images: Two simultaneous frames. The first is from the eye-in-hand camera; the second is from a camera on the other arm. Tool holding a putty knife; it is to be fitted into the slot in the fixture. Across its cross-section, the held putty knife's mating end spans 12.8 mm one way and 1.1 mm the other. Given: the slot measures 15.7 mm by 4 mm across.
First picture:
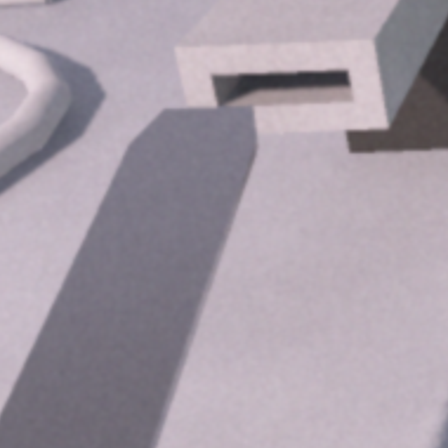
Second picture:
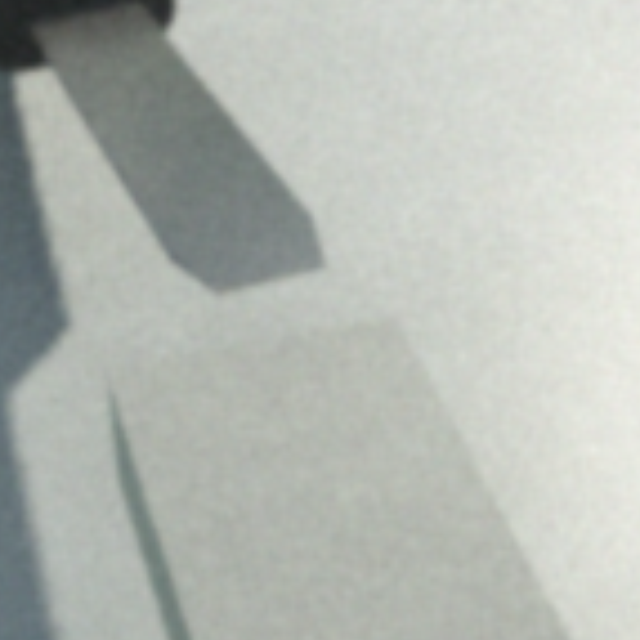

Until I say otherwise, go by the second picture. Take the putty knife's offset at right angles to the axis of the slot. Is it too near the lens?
Yes
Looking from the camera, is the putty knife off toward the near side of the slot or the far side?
Near side
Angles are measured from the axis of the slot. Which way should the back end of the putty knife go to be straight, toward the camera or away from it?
Toward the camera, by 6°.
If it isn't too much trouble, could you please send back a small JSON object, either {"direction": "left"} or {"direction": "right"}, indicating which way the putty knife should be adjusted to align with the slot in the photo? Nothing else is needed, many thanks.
{"direction": "left"}
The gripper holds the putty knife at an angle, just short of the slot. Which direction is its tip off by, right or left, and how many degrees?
Right, 6 degrees
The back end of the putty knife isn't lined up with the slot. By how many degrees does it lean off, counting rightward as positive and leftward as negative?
-6°
